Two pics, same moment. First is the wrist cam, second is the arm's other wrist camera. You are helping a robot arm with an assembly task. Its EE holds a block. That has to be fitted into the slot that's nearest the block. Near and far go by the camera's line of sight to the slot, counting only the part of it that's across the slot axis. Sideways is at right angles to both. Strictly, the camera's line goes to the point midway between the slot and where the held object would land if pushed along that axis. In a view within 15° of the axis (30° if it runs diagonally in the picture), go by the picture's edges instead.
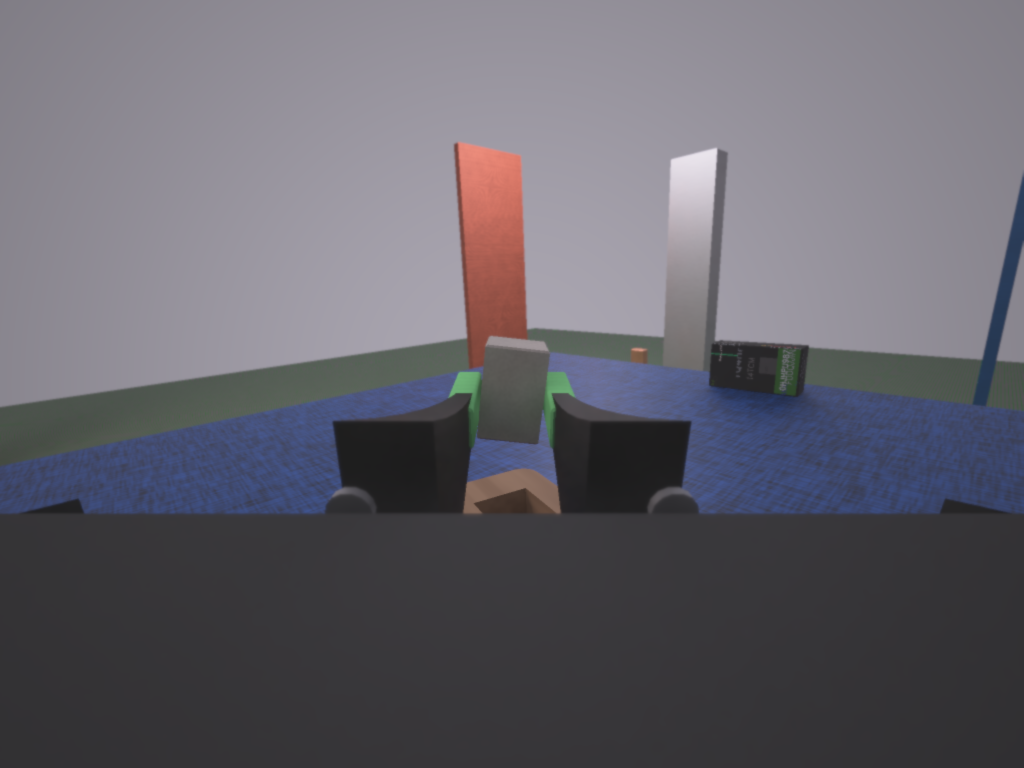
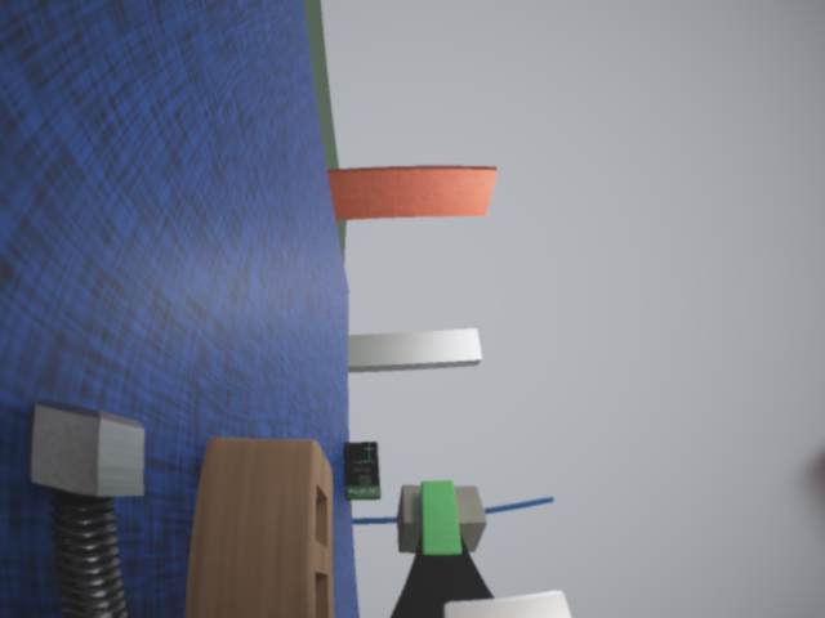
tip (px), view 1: (507, 431)
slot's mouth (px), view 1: (513, 508)
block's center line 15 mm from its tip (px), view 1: (513, 375)
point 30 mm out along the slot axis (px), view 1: (509, 404)
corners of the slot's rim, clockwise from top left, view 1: (473, 503), (525, 487), (556, 513), (499, 532)
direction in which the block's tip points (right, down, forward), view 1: [-0.11, 0.96, 0.25]
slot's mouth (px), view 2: (322, 517)
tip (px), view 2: (399, 518)
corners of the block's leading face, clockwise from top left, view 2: (401, 486), (403, 522), (398, 550), (396, 516)
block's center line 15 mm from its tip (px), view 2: (450, 519)
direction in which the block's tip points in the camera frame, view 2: [-0.99, -0.10, -0.10]
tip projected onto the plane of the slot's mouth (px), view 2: (321, 520)
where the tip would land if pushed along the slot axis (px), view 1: (511, 511)
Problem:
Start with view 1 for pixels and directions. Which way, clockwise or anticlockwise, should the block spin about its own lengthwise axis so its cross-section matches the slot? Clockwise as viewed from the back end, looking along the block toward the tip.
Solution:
anticlockwise
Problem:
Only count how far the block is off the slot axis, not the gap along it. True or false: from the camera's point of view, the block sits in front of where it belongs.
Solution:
True
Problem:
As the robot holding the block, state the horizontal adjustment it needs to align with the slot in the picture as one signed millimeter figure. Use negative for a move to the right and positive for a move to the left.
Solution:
-0.7 mm
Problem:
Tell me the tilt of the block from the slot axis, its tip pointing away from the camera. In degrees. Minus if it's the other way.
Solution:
1
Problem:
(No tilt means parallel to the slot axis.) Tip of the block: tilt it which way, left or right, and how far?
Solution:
9° to the right
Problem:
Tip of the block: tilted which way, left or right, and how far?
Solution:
9° to the left
